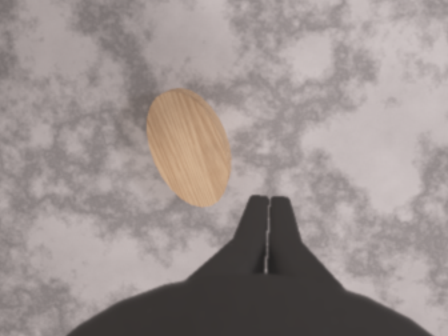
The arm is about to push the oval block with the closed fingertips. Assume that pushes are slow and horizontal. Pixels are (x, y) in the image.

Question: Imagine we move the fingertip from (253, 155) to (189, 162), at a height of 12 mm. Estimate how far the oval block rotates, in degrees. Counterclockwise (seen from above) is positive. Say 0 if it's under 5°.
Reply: -26
